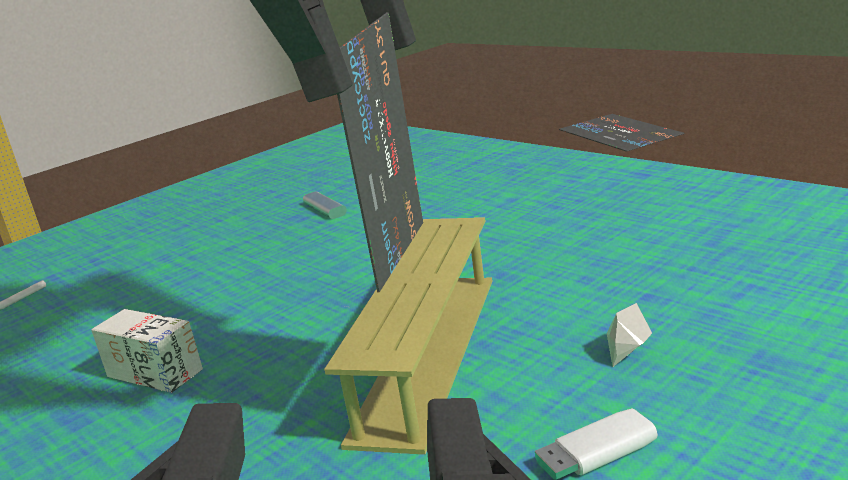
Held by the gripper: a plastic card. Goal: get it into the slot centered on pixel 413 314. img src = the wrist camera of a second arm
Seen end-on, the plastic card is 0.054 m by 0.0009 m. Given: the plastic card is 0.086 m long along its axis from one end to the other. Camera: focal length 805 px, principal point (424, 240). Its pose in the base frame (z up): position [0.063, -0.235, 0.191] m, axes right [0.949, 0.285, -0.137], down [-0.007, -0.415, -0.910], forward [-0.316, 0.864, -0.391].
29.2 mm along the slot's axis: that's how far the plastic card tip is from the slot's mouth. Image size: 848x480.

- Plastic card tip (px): (402, 255)
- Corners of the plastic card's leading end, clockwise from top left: (420, 224), (422, 224), (381, 290), (378, 290)
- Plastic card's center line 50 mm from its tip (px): (379, 132)
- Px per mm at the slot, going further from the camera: 1.2
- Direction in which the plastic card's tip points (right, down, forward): [0.15, 0.88, 0.45]
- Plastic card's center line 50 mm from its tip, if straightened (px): (381, 129)
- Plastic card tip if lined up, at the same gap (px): (402, 248)
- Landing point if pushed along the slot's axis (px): (412, 321)
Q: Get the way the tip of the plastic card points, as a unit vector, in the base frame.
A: [-0.01, 0.07, -1.00]
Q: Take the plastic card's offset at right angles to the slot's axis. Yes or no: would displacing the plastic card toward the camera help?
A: No
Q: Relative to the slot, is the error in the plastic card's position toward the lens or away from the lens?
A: Toward the lens
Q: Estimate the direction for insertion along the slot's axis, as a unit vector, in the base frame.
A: [0.00, 0.00, -1.00]
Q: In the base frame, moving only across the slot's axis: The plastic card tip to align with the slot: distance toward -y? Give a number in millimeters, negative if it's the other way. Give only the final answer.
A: -5.9
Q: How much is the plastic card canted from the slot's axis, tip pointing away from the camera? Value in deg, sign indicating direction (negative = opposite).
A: 4
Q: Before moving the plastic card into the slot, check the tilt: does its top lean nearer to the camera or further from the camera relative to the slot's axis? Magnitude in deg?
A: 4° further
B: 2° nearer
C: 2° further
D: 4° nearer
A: D
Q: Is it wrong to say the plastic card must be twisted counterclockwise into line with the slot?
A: No
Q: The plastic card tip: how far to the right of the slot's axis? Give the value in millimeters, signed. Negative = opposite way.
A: -0.7
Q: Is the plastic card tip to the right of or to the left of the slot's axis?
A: Left
